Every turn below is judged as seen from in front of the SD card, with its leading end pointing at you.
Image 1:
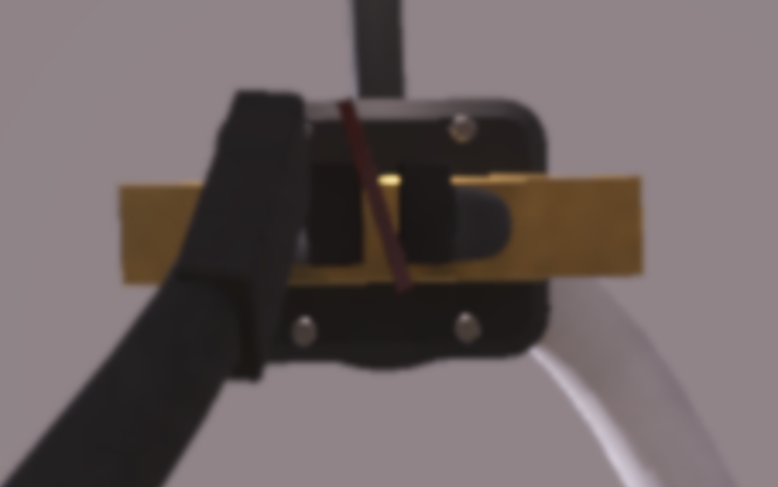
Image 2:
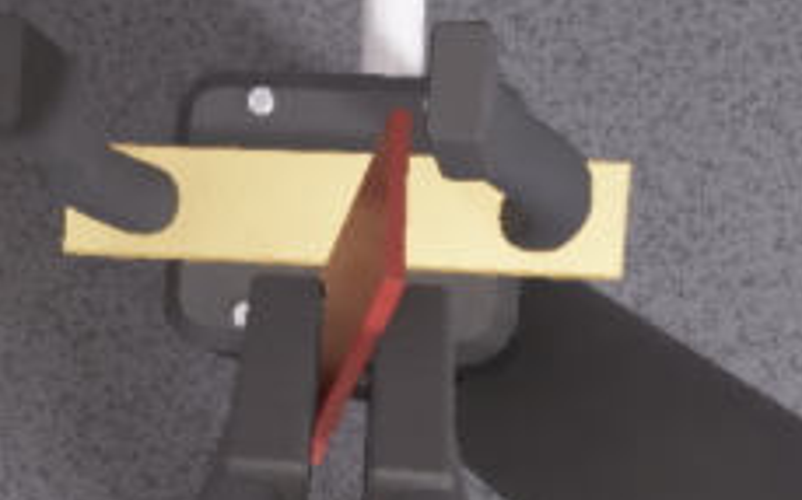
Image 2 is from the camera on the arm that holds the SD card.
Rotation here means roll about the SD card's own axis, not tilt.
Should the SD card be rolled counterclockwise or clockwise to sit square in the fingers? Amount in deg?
17 degrees clockwise
